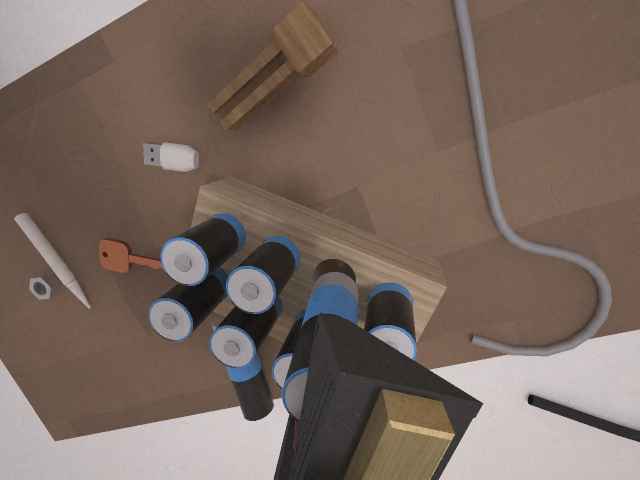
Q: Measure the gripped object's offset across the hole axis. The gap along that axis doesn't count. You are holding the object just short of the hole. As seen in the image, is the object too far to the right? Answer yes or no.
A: Yes

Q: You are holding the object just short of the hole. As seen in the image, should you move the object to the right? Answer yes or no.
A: No

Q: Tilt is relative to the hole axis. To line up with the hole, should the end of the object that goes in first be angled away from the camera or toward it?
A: toward

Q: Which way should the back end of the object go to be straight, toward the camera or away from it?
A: Away from the camera, by 2°.

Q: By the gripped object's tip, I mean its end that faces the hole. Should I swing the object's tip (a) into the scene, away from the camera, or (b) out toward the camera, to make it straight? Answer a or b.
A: b

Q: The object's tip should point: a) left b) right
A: b

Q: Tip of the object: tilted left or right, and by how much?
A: Left by 4°

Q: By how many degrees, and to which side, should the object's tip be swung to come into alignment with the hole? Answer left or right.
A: 4 degrees, right
